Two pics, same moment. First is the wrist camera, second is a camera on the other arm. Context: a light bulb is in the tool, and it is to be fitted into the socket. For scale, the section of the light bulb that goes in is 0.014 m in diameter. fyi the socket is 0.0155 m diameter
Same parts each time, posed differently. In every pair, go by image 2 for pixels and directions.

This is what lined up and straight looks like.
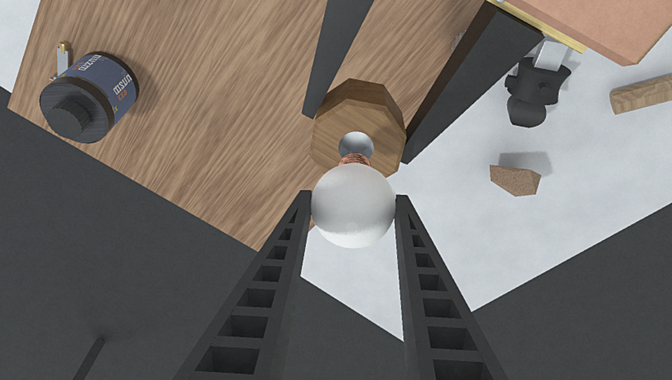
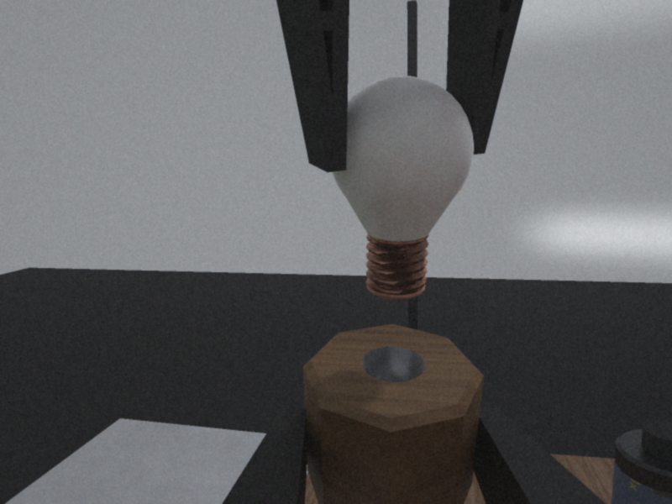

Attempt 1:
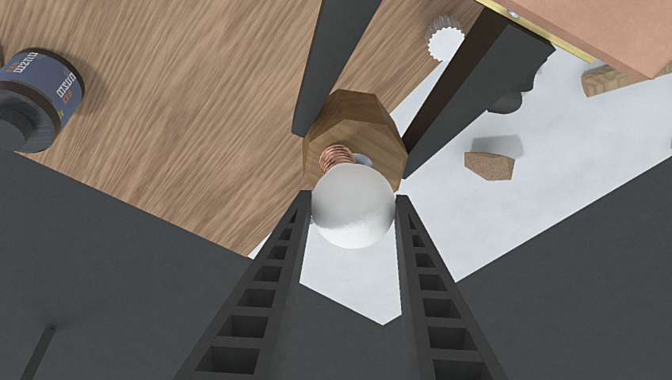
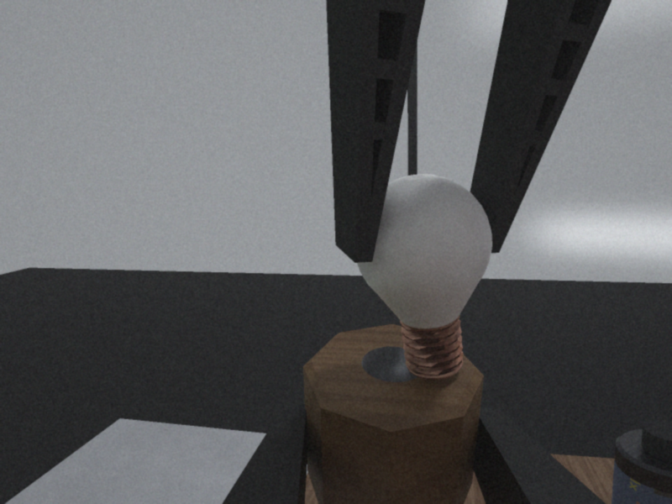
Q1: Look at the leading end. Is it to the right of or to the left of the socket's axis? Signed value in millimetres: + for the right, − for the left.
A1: 10
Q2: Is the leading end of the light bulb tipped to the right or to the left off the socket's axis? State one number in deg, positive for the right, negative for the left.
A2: 8

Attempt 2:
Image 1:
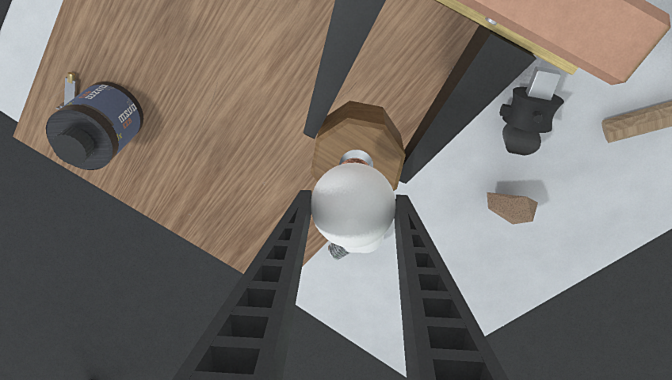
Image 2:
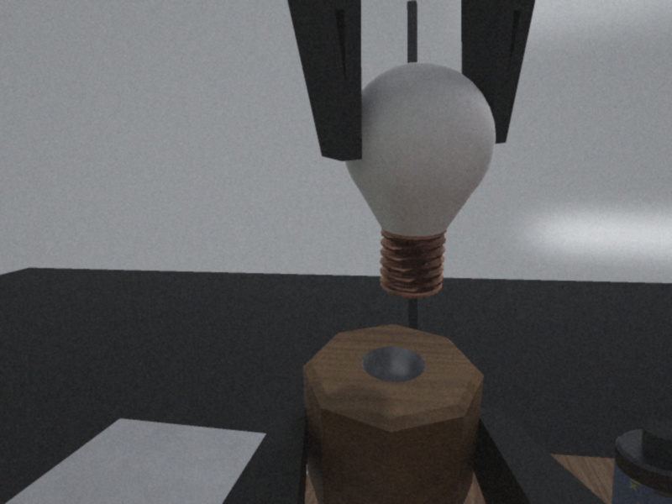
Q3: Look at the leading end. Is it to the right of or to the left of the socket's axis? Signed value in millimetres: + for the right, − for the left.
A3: 3
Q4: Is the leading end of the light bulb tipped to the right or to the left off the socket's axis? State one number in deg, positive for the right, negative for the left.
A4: 0
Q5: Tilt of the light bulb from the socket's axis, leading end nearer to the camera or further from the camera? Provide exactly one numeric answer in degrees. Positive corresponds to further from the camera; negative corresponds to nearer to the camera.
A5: 0
